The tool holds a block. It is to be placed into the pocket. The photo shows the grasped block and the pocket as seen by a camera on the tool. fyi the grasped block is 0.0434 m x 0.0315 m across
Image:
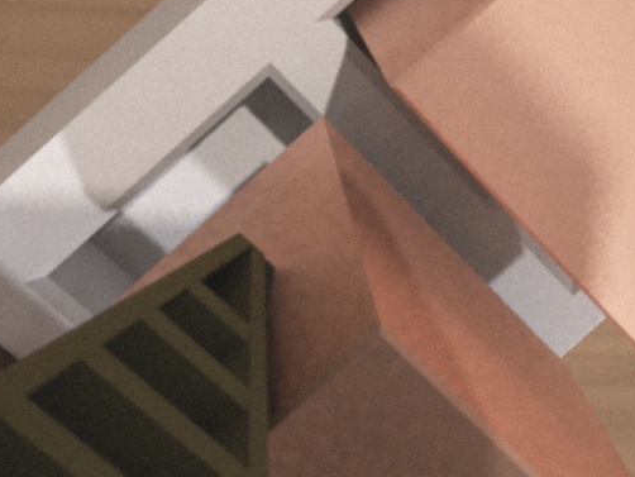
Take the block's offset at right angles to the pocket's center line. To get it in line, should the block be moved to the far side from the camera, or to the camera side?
To the far side from the camera, 0.6 mm.

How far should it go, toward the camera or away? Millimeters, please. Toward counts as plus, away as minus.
-0.6 mm

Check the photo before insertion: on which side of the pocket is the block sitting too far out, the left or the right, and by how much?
The right, 5.5 mm
